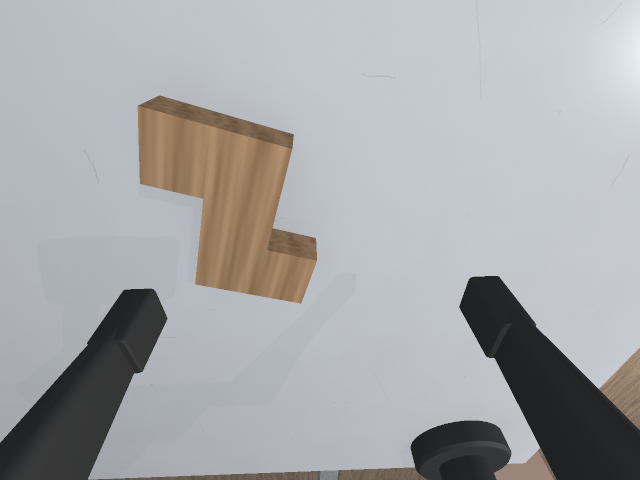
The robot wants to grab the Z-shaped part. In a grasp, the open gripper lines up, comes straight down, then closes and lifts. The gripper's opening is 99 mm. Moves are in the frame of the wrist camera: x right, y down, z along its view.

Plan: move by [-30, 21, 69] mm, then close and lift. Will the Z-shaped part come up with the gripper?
No

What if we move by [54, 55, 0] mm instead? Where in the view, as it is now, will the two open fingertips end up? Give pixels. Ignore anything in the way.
[327, 474] and [624, 459]

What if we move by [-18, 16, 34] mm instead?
[161, 325] and [386, 316]
